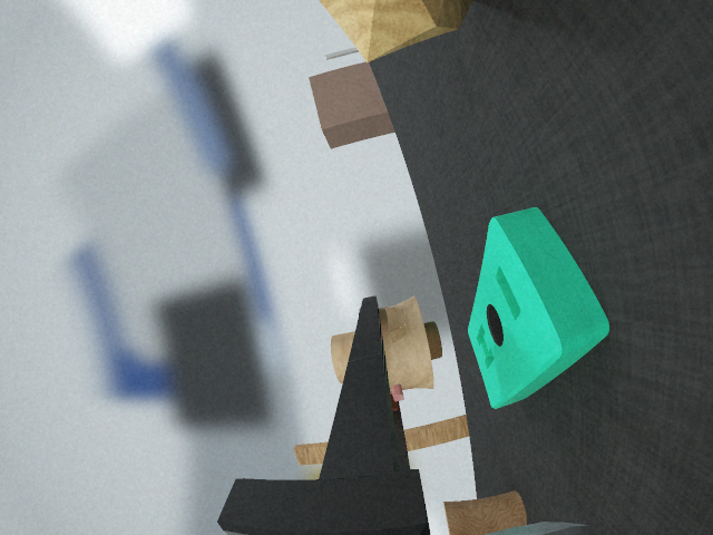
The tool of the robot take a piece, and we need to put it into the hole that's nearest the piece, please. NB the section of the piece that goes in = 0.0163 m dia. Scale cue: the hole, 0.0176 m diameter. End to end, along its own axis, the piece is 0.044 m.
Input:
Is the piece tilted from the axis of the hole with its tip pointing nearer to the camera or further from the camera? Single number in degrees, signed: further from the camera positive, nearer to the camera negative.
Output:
1

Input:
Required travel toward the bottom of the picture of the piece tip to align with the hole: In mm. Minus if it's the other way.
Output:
1.1

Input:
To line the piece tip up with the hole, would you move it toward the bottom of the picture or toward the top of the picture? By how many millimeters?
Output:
down, 1.1 mm
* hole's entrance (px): (494, 325)
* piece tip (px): (438, 339)
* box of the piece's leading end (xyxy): [433, 321, 442, 356]
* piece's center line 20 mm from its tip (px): (392, 349)
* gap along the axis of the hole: 25.6 mm
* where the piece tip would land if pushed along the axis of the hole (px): (492, 323)
